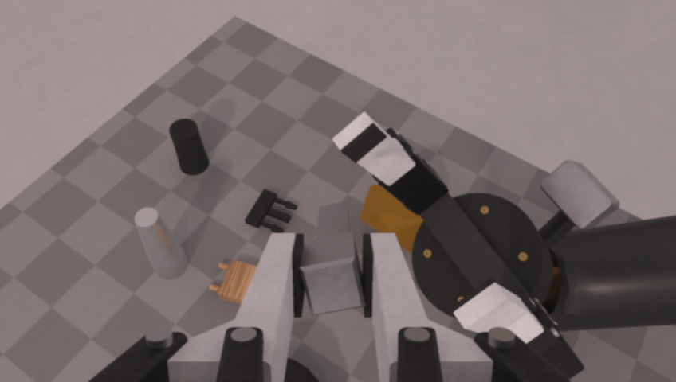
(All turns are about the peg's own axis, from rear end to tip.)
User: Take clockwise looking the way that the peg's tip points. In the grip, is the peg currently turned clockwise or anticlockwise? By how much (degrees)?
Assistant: 11.7° anticlockwise
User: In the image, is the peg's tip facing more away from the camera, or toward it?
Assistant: Away
